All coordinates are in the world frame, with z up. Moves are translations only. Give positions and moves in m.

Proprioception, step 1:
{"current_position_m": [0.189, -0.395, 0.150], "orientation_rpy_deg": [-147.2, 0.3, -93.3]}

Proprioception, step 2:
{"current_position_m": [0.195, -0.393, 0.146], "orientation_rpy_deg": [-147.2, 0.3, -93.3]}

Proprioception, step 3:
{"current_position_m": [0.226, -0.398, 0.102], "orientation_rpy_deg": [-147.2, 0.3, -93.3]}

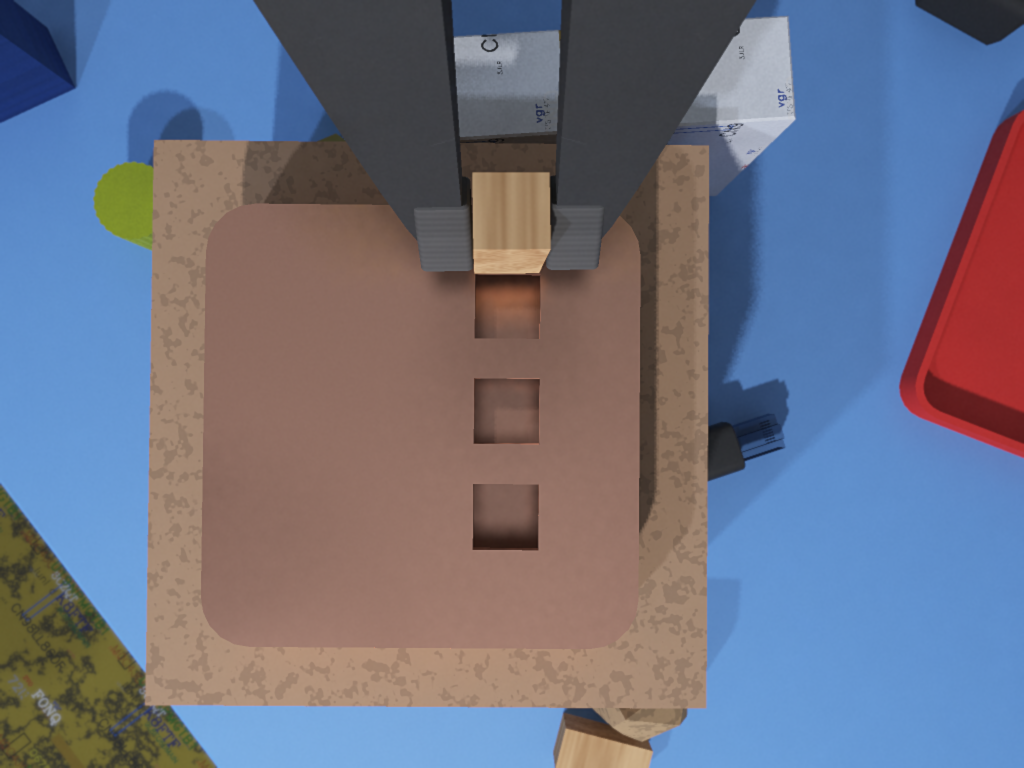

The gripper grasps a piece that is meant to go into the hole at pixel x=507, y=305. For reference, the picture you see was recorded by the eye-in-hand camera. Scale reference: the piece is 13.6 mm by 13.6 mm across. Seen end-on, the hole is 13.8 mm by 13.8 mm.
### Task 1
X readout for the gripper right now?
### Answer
0.226 m

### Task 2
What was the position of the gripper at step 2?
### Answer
[0.195, -0.393, 0.146]
